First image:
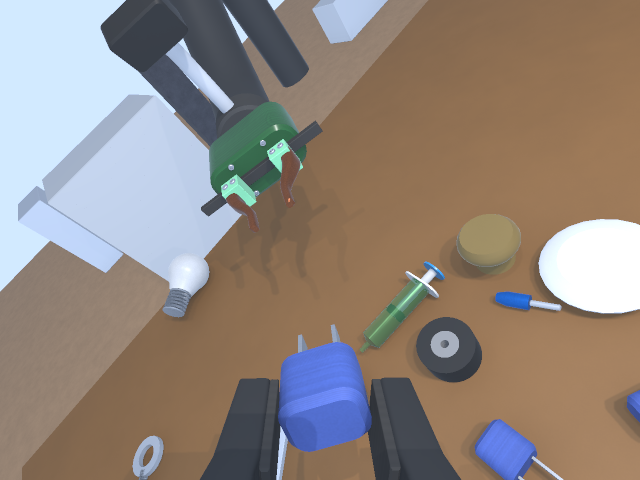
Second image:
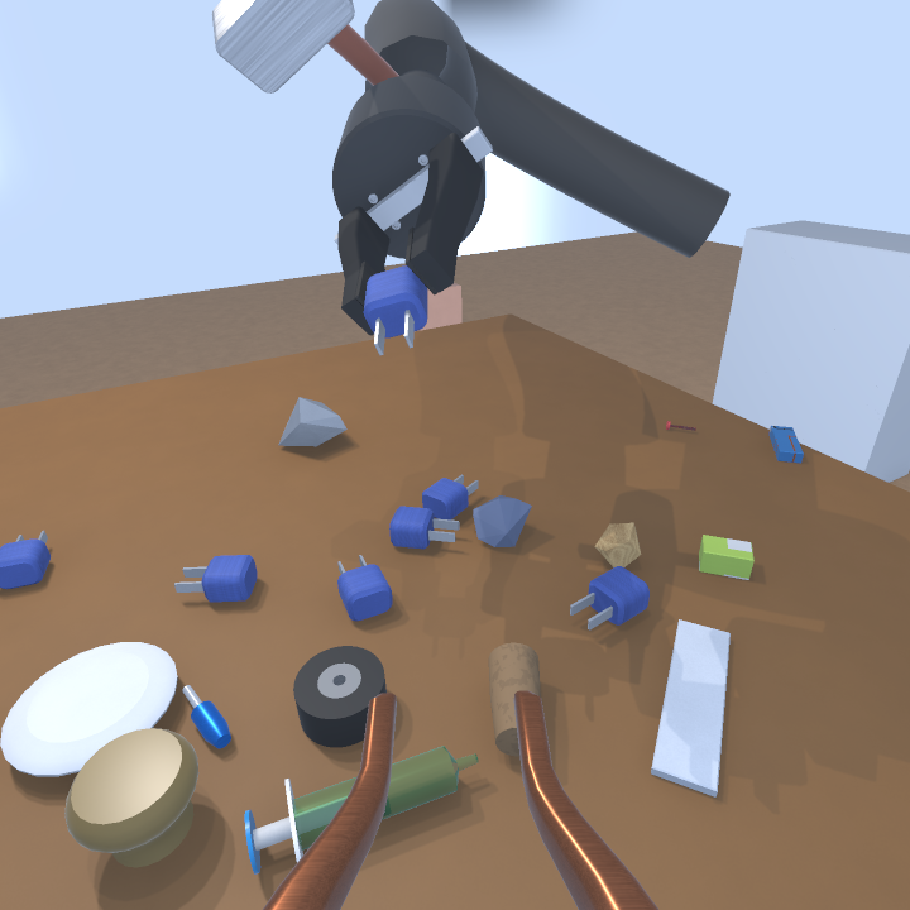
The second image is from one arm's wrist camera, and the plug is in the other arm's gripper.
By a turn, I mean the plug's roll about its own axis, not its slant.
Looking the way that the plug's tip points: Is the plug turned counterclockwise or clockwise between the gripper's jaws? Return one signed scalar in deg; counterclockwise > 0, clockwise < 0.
+19
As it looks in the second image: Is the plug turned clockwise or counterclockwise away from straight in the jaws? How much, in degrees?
19° clockwise
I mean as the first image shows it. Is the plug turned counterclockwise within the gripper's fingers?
yes
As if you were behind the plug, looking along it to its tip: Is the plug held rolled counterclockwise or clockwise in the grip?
counterclockwise
